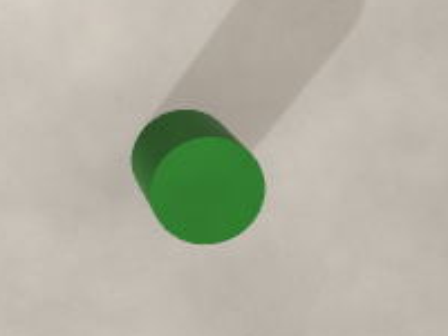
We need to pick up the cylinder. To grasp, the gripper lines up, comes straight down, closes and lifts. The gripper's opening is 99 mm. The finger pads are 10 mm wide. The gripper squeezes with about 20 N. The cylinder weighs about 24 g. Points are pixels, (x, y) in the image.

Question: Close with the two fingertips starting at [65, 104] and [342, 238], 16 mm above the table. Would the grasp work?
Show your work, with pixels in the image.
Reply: Way in: clear.
The fingers overlap it by 12 mm from their tips.
Width at the pads: 33 mm
Once gripped, the pads press on it head-on.
Weight: about 24 g
Center of mass: [194, 174], 3 mm horizontally from the middle of where it's gripped
The pads can hold that.
Answer: Yes
